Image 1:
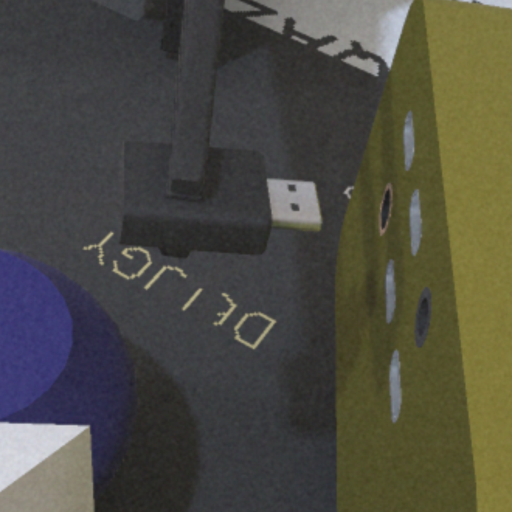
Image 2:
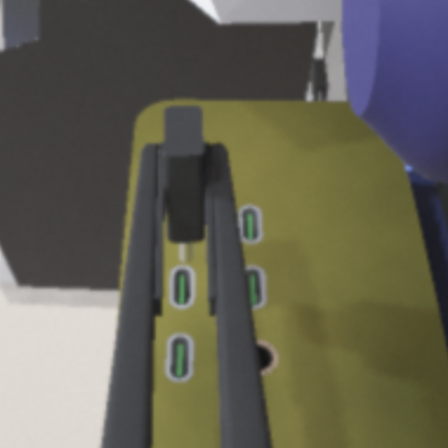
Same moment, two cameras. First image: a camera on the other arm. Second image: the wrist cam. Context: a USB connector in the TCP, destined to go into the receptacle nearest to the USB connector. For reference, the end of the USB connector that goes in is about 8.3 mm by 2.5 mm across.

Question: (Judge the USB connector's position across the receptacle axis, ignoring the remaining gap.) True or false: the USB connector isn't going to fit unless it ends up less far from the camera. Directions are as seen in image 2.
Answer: False
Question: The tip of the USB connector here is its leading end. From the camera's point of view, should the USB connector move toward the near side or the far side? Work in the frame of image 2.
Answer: Toward the far side.
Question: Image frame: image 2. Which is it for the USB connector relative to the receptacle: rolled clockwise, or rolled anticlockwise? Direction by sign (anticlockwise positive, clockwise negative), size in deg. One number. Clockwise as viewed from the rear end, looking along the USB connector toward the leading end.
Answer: 1.5
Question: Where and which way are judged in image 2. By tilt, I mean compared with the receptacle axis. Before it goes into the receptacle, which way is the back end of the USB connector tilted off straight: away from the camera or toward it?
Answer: The back end is tilted 7.3° away from the camera.
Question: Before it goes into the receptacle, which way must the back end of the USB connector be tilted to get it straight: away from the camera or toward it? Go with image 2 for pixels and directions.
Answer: The back end must be tilted 7.3° toward the camera.
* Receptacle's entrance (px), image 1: (415, 221)
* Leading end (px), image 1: (316, 206)
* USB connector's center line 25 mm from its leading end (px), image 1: (123, 191)
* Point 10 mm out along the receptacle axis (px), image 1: (337, 210)
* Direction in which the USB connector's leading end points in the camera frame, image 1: [0.99, 0.08, 0.09]
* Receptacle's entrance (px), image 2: (182, 286)
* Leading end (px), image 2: (186, 247)
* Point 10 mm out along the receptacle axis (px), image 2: (181, 252)
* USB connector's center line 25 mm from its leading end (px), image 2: (183, 131)
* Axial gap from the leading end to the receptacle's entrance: 12 mm
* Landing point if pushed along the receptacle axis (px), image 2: (187, 291)
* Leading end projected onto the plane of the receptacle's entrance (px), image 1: (413, 221)
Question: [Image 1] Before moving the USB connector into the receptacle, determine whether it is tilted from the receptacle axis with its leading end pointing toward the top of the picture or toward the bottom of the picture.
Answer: Up
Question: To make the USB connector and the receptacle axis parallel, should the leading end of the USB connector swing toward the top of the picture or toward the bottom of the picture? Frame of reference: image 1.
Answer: Down
